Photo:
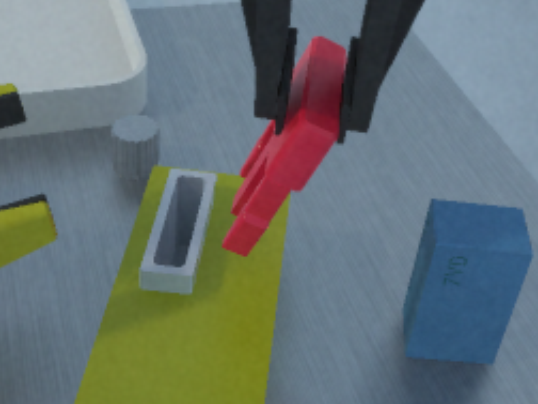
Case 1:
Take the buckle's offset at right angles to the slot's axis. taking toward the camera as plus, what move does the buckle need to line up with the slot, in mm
-6.0 mm
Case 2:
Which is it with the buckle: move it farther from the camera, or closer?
Move it farther from the camera, 6.0 mm.
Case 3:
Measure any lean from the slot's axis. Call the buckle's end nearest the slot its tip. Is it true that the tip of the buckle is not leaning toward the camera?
Yes
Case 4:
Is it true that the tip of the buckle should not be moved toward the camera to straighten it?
No
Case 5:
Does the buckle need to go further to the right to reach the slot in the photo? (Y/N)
N
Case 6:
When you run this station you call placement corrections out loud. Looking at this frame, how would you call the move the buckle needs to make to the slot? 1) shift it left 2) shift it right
1
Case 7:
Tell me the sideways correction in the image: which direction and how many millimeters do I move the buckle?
Left, 16.6 mm
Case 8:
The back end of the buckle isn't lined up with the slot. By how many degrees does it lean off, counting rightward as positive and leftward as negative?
+20°
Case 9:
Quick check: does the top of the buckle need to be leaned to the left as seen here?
Yes.
